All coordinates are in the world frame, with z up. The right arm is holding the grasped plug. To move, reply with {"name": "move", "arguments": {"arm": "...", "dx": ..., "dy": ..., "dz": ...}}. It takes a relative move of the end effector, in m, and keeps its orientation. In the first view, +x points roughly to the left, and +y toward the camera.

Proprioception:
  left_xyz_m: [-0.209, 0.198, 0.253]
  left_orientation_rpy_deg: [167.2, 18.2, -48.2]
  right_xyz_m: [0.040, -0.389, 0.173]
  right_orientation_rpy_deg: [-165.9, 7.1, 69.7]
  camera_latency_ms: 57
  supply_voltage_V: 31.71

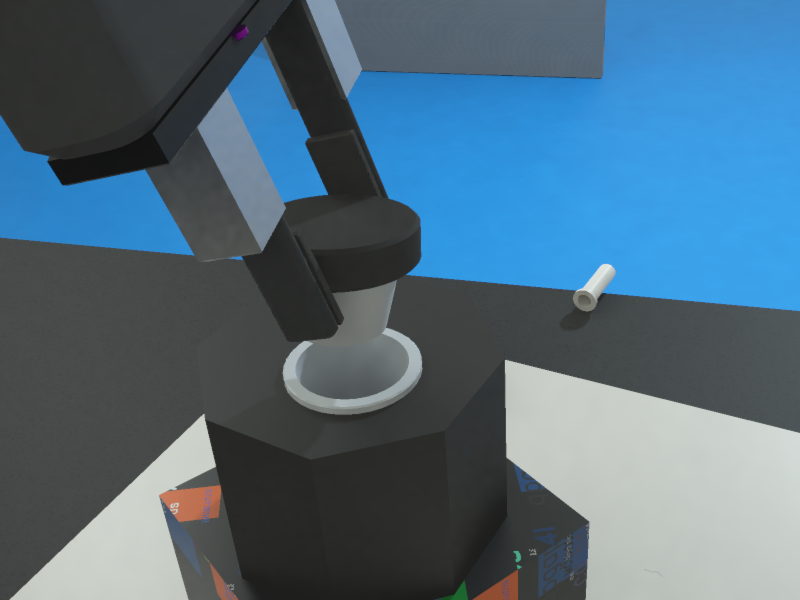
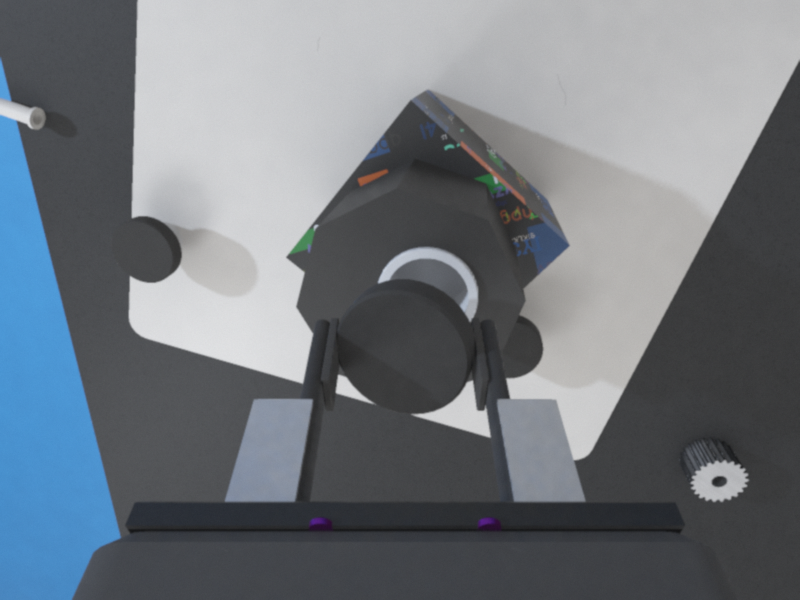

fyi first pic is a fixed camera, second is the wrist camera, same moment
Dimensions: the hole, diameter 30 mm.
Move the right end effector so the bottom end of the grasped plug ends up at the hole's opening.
{"name": "move", "arguments": {"arm": "right", "dx": -0.002, "dy": 0.001, "dz": -0.012}}
